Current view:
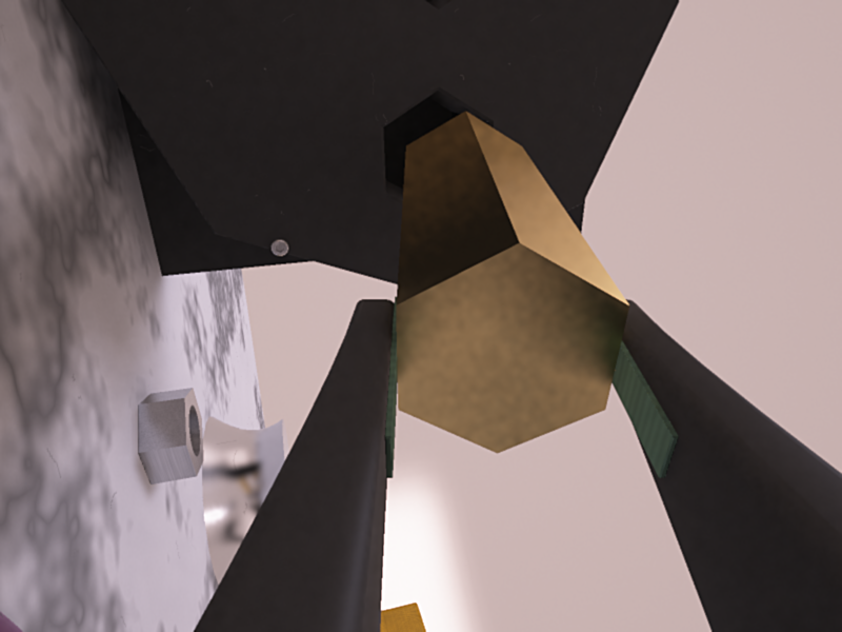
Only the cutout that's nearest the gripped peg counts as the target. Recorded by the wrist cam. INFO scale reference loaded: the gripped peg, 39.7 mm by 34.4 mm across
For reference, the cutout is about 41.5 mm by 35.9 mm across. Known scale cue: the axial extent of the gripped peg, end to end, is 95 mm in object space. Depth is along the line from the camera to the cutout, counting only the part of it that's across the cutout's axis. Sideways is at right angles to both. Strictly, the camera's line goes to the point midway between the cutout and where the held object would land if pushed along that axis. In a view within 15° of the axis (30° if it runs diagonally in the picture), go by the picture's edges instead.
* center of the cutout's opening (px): [438, 158]
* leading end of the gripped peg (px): [462, 179]
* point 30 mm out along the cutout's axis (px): [468, 175]
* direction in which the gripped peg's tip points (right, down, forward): [-0.01, -0.51, 0.86]
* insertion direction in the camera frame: [-0.25, -0.42, 0.87]
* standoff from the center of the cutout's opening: 18.2 mm
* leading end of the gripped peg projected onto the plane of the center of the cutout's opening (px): [445, 168]
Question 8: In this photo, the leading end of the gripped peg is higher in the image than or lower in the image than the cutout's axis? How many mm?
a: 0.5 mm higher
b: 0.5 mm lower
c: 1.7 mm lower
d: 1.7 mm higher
c
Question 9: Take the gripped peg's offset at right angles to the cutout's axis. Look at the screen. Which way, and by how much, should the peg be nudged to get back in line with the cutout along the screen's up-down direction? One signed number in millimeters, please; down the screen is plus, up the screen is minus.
-1.7 mm
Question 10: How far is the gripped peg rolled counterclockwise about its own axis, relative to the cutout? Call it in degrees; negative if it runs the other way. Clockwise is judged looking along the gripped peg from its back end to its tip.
0
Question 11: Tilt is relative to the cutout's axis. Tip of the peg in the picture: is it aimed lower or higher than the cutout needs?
higher
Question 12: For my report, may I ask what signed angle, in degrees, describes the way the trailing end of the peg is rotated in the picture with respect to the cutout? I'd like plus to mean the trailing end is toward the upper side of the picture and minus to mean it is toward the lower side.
-12°
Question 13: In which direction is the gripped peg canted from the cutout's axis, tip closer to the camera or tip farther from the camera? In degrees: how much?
farther, 10 degrees
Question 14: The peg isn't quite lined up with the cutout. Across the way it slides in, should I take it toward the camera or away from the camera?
toward
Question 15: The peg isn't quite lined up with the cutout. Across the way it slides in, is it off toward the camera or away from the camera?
away
